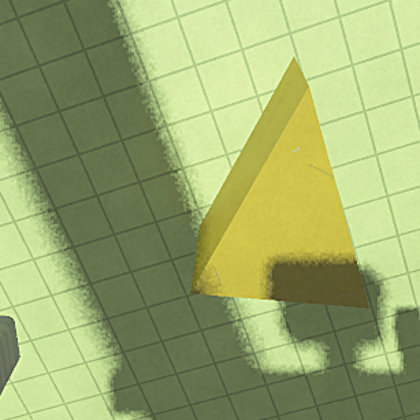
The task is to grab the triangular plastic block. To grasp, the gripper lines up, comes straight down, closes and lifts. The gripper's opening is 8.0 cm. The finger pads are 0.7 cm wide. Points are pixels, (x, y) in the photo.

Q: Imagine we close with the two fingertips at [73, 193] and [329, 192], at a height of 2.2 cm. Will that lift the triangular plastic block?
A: No
